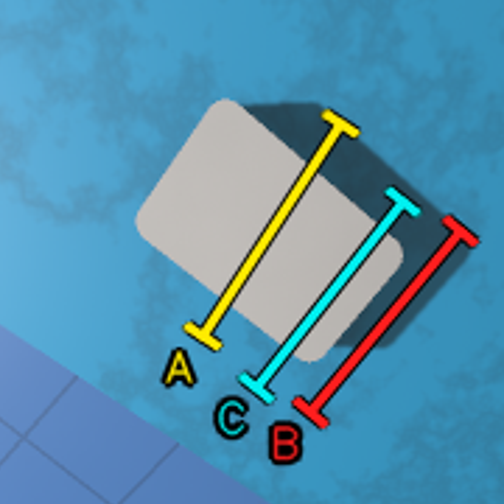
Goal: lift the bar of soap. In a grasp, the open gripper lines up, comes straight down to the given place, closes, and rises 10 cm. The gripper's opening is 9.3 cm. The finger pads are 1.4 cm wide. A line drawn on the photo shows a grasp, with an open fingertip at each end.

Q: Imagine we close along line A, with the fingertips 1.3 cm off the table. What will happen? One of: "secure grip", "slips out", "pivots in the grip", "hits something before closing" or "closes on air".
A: secure grip
